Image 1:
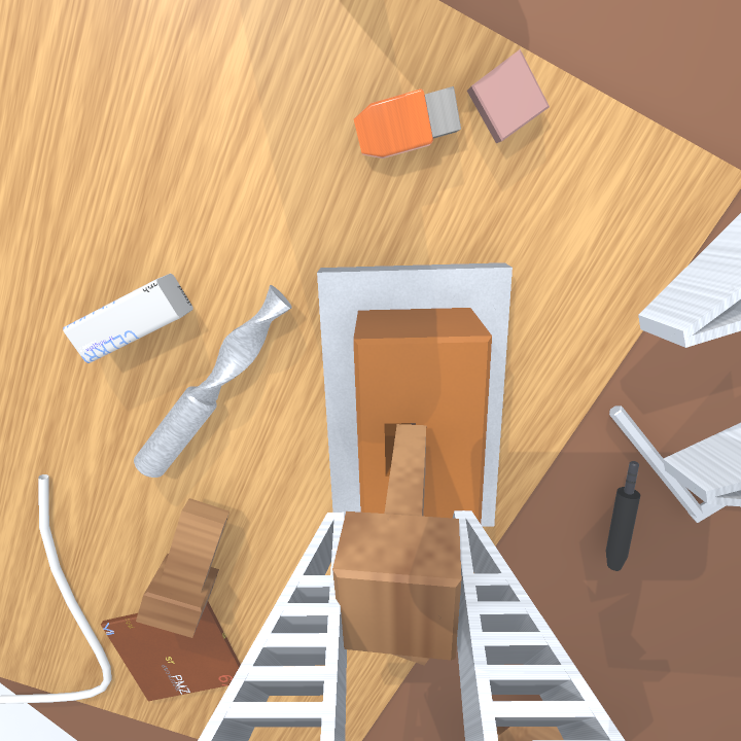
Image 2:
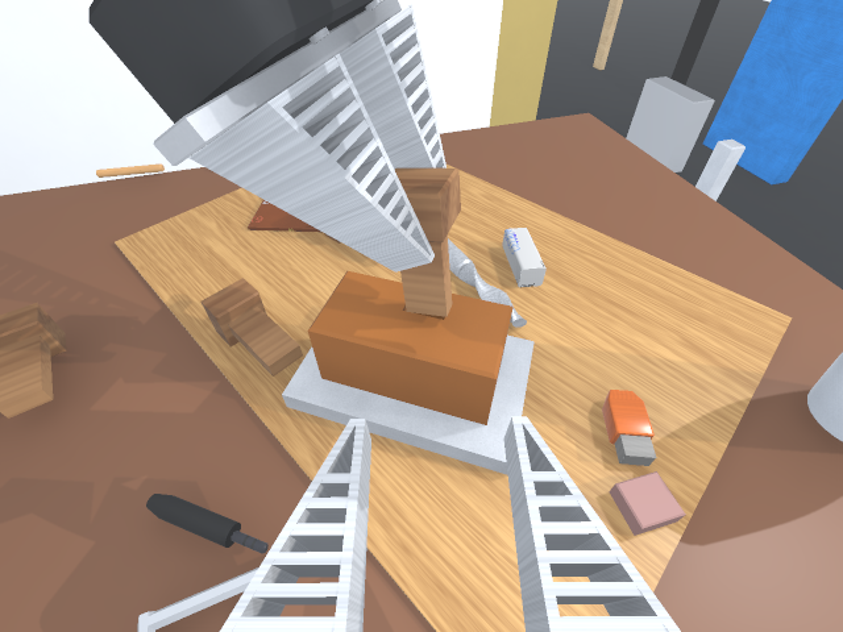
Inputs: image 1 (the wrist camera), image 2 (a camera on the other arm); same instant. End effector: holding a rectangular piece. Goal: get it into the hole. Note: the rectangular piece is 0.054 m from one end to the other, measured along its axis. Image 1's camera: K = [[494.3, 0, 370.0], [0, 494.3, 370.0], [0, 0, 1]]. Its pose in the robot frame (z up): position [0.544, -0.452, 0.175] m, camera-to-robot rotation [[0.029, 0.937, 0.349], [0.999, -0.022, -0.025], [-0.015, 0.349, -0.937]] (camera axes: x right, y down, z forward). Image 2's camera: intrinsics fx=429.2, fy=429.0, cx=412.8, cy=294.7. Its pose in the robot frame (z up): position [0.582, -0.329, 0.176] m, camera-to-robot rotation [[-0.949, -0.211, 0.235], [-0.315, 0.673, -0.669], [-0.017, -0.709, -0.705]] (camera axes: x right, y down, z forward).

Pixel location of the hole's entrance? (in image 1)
[400, 450]

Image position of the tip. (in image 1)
[411, 449]

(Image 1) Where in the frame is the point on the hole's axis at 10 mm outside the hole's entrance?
[401, 468]

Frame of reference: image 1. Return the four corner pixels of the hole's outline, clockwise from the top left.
[384, 423], [415, 422], [415, 475], [385, 476]

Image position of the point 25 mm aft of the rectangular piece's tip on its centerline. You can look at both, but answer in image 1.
[405, 511]

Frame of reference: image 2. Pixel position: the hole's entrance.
[426, 307]

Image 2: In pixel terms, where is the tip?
[429, 308]

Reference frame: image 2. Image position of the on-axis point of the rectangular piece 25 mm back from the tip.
[423, 255]

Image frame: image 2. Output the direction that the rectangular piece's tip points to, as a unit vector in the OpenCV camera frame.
[0.11, 0.80, 0.58]

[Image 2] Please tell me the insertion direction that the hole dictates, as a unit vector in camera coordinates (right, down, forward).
[0.02, 0.71, 0.71]

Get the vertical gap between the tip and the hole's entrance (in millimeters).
3.5

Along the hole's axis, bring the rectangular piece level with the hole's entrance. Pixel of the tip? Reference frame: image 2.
[429, 313]

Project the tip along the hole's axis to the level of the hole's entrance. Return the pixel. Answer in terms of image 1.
[410, 443]

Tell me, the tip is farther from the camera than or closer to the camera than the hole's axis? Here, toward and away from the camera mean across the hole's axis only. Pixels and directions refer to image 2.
closer

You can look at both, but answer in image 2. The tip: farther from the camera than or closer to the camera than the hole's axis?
closer

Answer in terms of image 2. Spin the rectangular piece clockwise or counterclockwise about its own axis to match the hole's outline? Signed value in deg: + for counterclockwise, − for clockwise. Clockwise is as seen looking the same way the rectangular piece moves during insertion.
0.2

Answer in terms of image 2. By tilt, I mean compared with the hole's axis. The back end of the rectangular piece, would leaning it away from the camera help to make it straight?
No

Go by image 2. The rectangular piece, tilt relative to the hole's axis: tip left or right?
right

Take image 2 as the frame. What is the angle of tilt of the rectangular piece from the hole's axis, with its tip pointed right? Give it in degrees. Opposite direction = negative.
5.6

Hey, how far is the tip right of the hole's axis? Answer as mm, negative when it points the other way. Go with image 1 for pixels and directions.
3.3

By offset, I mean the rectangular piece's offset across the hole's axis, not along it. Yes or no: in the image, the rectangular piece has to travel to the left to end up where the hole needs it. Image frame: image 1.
Yes
